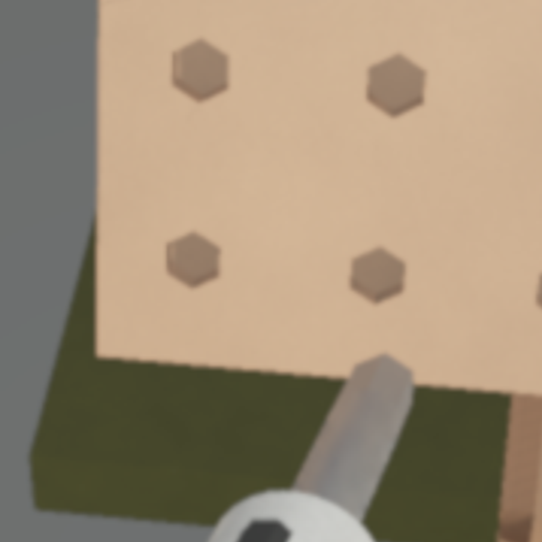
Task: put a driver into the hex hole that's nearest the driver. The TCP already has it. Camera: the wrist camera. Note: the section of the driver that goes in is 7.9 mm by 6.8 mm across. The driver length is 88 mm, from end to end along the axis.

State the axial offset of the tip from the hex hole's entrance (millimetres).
37.1 mm
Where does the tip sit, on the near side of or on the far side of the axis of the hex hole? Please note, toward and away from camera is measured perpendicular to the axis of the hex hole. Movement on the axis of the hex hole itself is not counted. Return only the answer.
Near side
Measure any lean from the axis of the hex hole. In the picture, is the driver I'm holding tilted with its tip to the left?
No
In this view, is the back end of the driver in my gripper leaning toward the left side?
Yes
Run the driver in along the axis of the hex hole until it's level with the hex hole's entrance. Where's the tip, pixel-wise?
[395, 260]
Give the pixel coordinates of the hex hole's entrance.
[377, 275]
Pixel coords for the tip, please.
[384, 381]
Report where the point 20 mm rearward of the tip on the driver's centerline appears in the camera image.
[346, 462]
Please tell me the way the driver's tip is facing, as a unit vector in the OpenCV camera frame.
[0.28, -0.54, 0.79]
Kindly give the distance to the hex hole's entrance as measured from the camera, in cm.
25.1 cm
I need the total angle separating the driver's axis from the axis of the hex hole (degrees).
10 degrees
